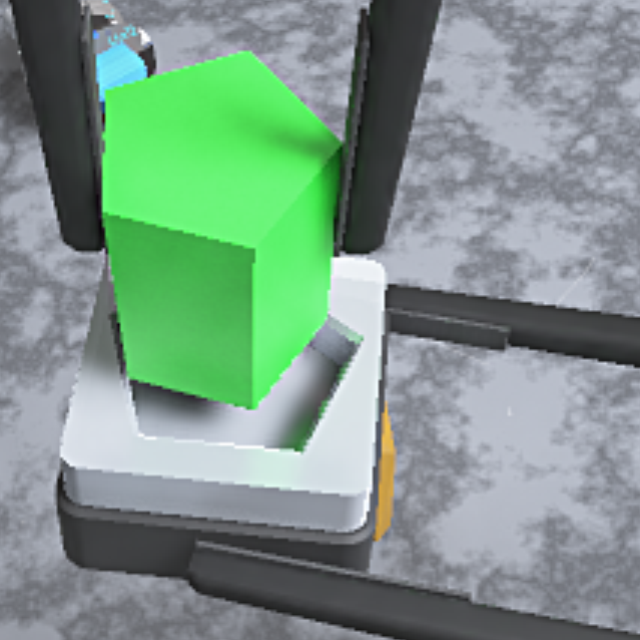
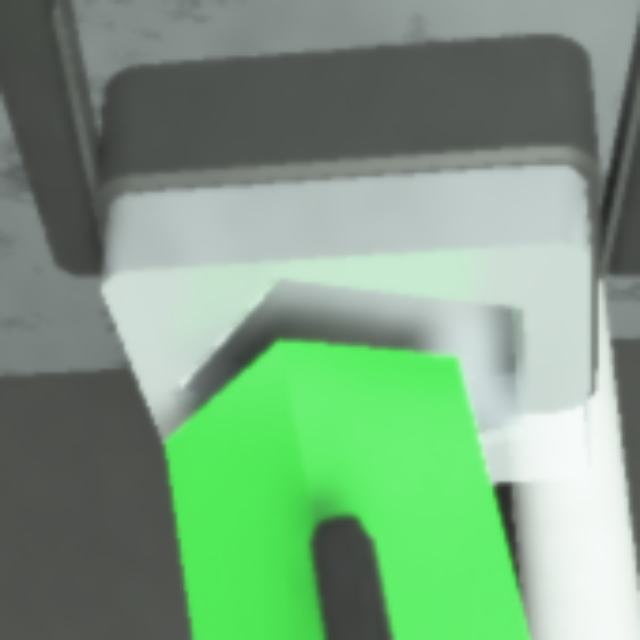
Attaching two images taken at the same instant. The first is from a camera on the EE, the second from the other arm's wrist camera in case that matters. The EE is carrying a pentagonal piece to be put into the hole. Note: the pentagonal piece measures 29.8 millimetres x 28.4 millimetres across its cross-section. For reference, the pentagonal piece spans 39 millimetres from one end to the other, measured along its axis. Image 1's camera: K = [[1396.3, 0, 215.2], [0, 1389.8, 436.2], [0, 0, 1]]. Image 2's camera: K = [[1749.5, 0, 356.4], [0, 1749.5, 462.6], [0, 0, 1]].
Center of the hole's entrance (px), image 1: (231, 357)
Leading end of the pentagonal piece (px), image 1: (217, 320)
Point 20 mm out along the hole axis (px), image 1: (233, 257)
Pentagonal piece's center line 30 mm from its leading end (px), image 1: (212, 191)
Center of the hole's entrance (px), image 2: (364, 385)
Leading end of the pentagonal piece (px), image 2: (323, 423)
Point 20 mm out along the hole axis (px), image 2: (365, 566)
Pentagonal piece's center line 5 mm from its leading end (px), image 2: (331, 465)
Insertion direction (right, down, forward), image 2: [0.00, -0.87, 0.50]
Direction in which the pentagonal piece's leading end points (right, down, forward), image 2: [-0.18, -0.85, 0.50]
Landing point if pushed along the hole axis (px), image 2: (323, 400)
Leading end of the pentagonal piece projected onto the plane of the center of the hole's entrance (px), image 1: (217, 332)
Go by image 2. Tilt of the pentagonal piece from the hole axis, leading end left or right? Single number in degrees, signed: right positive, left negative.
-10
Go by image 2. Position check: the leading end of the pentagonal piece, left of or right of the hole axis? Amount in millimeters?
Left, 4 mm
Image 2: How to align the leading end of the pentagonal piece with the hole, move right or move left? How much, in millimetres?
Right, 4 mm
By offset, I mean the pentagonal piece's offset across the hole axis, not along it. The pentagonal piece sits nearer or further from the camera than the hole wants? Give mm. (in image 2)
Further, 3 mm.
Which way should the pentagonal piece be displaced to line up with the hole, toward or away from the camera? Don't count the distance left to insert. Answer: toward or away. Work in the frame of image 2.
toward
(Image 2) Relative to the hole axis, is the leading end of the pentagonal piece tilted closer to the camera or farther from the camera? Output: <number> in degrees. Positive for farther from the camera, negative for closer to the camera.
+1
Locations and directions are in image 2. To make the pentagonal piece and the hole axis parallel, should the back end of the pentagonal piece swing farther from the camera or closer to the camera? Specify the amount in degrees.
Farther, 1 degree
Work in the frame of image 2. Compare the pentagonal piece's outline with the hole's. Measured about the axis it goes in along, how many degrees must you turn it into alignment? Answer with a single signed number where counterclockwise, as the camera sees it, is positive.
+10 degrees
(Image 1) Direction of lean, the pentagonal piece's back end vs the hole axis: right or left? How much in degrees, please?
Left, 1 degree
